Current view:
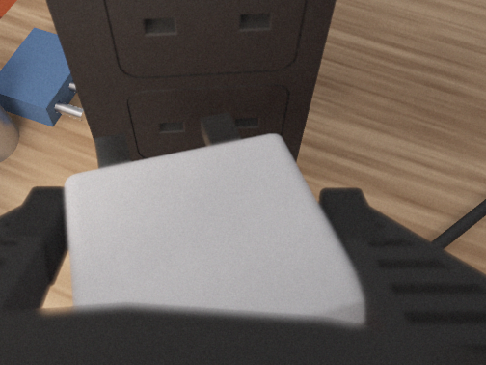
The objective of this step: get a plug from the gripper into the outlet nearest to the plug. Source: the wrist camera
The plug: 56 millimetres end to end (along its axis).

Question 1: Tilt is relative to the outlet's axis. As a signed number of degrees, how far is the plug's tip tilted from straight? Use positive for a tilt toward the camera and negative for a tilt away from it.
-17.1°

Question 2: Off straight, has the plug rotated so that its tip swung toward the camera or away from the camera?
Away from the camera

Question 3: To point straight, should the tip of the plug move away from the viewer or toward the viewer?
toward

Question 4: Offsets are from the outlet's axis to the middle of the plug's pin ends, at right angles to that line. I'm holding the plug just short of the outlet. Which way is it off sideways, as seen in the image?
Left.

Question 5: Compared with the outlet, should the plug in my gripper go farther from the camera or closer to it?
It should go closer to the camera.

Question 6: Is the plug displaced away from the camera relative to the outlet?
Yes

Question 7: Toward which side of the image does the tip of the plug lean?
Left

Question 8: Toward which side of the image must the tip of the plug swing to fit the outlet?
Right

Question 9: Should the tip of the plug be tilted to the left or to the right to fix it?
The tip should be tilted to the right.
